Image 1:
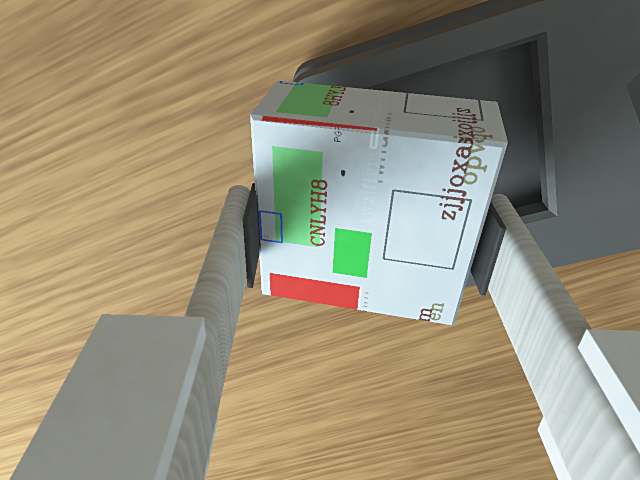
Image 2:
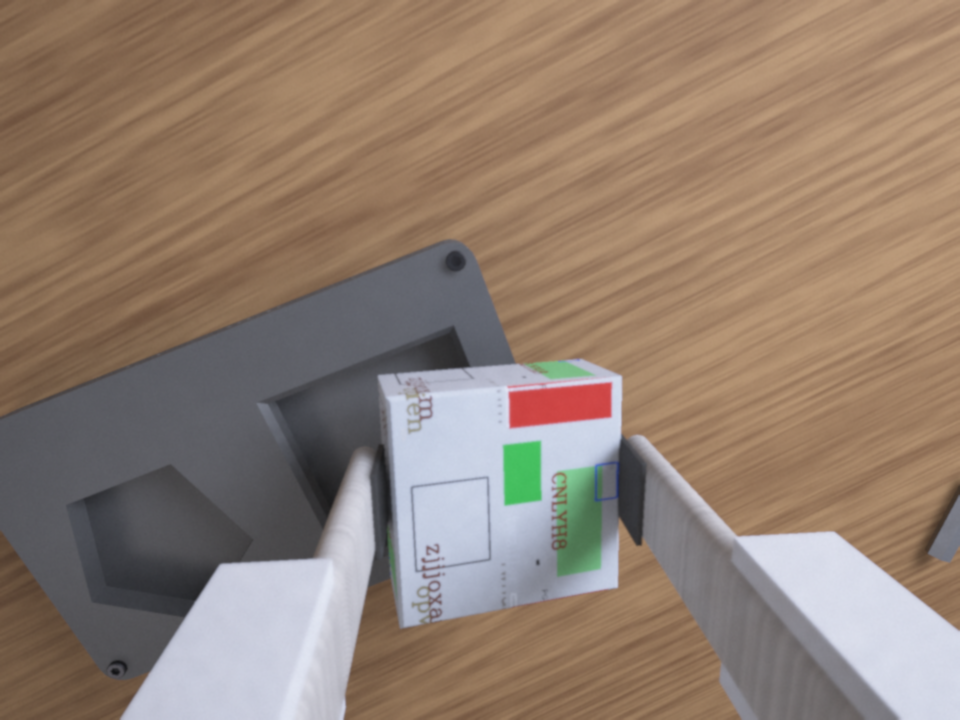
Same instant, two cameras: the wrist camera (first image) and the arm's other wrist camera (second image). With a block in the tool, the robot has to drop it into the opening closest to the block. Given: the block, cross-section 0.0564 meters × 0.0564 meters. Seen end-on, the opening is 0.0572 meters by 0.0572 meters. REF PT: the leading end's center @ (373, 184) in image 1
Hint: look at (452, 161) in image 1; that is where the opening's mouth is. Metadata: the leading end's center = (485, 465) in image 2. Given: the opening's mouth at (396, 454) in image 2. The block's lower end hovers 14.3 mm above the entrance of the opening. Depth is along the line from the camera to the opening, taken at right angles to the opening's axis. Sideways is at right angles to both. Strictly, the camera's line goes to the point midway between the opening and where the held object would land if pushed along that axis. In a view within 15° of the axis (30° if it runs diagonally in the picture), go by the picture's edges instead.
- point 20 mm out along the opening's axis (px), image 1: (466, 191)
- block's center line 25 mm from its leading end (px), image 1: (362, 233)
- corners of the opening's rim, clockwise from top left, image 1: (339, 103), (539, 40), (550, 212), (385, 253)
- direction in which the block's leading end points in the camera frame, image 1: [0.20, -0.59, 0.78]
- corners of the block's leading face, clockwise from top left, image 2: (381, 377), (576, 362), (576, 540), (393, 570)
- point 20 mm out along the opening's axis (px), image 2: (392, 485)
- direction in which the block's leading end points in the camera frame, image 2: [-0.25, -0.18, 0.95]
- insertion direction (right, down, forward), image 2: [-0.08, -0.25, 0.96]
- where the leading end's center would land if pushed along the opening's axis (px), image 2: (481, 444)
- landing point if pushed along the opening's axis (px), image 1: (370, 163)

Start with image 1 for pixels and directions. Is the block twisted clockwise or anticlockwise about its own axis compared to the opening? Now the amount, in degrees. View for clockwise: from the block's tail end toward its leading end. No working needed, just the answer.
clockwise, 20 degrees

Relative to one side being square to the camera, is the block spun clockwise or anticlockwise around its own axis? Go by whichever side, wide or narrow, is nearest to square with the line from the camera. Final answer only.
anticlockwise

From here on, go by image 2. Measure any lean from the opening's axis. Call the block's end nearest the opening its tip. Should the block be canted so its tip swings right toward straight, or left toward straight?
Right

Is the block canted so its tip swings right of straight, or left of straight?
Left
